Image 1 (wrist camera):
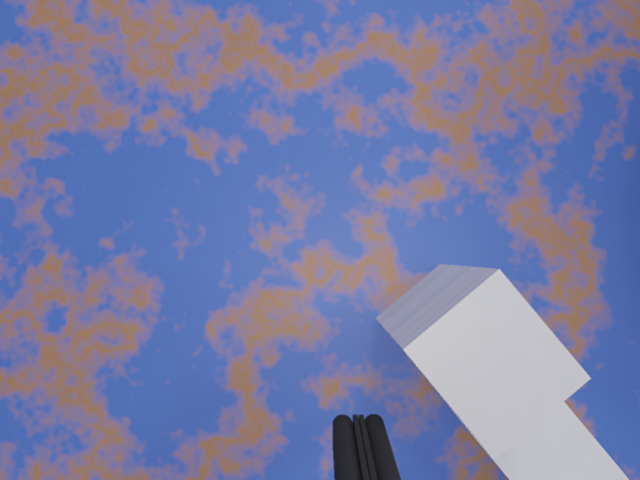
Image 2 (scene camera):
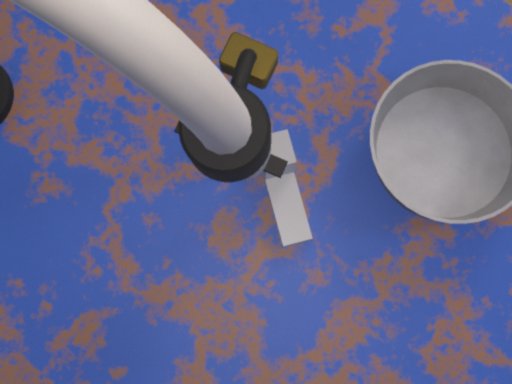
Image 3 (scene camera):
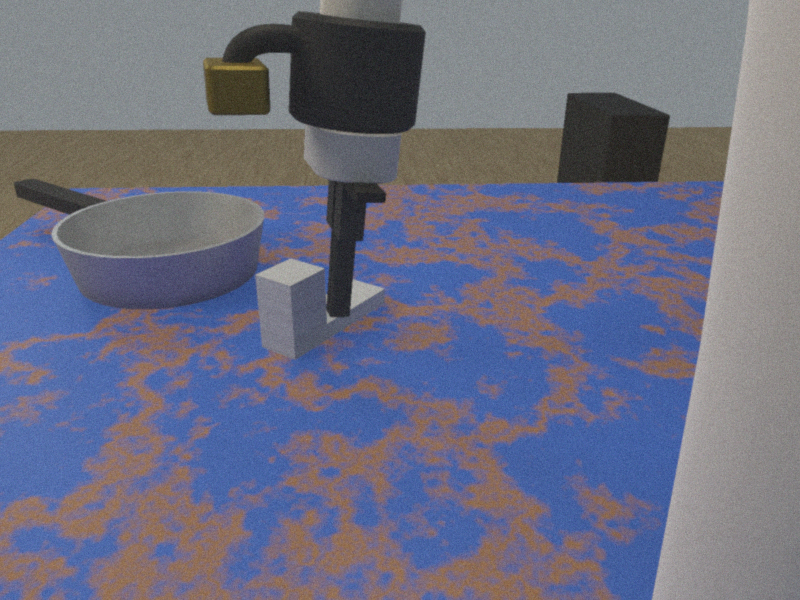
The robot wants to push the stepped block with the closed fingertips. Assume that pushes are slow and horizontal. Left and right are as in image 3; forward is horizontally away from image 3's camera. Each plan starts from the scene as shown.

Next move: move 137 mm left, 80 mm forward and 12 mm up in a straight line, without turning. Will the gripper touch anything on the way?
Yes

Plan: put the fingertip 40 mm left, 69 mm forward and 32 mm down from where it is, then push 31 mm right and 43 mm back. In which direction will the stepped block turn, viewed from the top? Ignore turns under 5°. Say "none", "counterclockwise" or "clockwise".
clockwise

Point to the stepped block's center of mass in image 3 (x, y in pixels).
(309, 308)

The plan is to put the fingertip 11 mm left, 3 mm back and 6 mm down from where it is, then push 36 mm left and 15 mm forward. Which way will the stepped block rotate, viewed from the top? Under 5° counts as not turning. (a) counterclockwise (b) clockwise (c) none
b

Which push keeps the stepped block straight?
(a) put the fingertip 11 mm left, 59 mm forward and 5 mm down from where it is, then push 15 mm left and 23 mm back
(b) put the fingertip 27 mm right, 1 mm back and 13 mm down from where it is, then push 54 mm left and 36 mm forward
(a)

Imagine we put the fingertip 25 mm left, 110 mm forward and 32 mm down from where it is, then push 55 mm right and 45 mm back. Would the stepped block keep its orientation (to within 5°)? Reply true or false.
false

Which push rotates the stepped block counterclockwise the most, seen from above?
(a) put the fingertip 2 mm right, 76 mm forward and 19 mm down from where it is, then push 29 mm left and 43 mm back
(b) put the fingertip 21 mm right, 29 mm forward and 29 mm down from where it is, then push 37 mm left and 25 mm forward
(b)

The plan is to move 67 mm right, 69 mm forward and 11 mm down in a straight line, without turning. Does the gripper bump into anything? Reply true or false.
false

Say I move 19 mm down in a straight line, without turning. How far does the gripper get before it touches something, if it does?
All the way

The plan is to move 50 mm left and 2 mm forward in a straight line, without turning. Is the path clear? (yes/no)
no
